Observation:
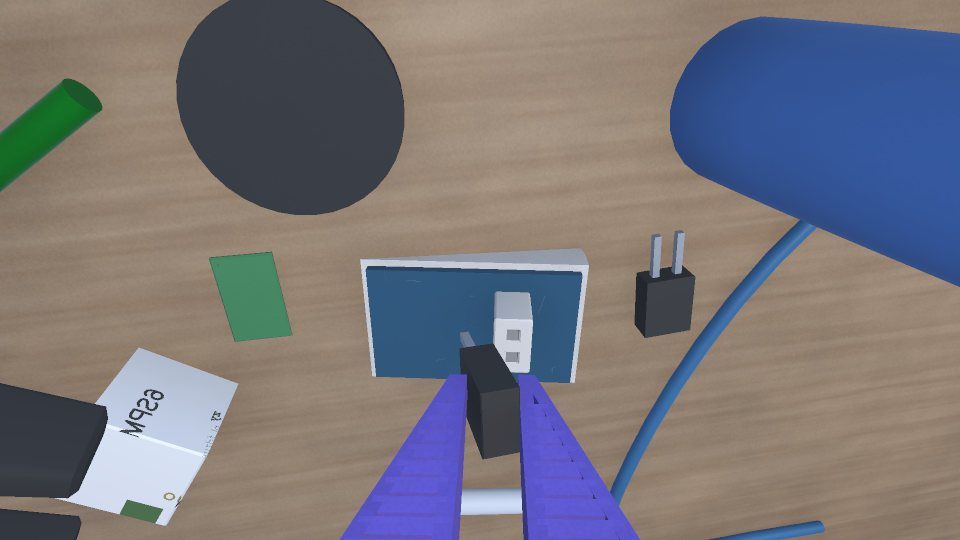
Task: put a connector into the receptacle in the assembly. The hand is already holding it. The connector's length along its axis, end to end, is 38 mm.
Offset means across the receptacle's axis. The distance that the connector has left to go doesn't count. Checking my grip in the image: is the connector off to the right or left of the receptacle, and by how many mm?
Left, 14.0 mm
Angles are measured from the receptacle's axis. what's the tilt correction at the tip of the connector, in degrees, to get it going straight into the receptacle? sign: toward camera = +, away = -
+9°
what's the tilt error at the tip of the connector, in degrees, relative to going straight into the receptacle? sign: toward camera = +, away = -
-9°
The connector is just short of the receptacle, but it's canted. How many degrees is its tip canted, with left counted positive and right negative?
+16°
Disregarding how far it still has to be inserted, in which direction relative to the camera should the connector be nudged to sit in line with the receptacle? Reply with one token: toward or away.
away
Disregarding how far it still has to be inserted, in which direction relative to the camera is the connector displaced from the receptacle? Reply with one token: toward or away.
toward
